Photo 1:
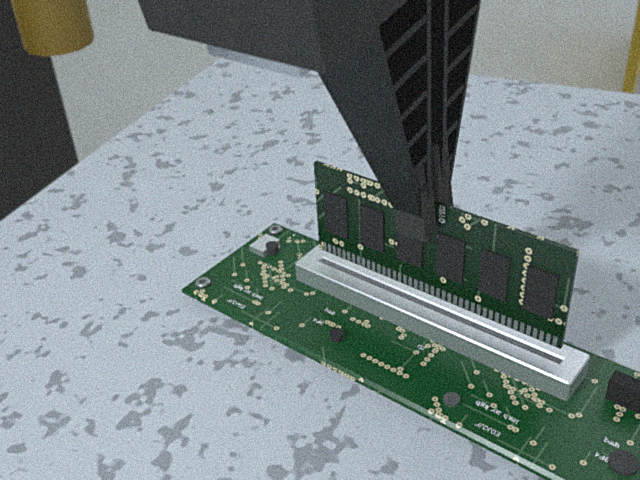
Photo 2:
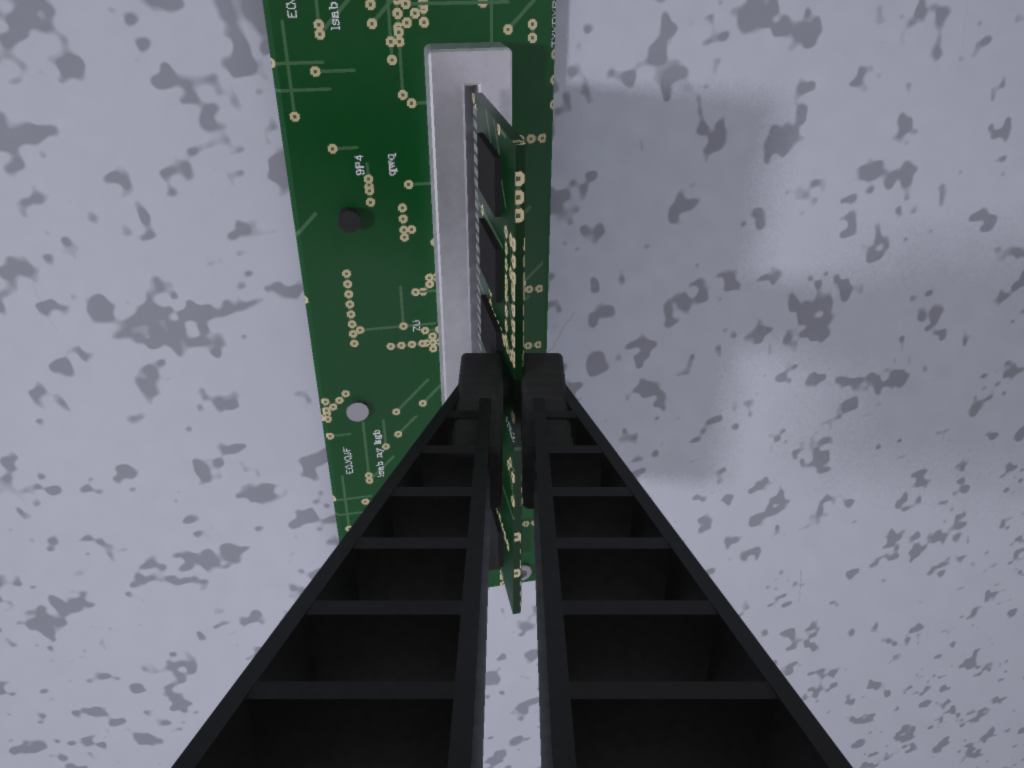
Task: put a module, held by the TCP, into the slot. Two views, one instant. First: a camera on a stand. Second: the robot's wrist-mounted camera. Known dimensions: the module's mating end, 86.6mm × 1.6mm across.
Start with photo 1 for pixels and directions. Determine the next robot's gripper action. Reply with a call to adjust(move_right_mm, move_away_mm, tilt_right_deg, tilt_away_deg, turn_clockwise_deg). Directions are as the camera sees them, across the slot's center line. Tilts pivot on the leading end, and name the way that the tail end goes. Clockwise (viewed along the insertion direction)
adjust(0.0, -0.2, 0, 0, 0)
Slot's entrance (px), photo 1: [429, 304]
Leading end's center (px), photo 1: [429, 293]
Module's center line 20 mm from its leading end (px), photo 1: [431, 241]
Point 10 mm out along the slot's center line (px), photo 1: [430, 279]
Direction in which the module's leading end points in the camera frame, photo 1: [0.05, 0.82, 0.58]
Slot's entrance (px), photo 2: [476, 316]
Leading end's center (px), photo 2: [481, 325]
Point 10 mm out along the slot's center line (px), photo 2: [485, 339]
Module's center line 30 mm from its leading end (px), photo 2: [513, 406]
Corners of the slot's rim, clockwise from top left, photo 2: [464, 94], [478, 93], [486, 485], [475, 486]
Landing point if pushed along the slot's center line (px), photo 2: [477, 315]
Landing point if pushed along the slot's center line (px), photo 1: [429, 304]

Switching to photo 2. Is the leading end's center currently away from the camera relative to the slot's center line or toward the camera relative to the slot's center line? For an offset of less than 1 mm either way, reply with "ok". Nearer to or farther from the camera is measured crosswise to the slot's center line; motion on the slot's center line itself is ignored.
ok
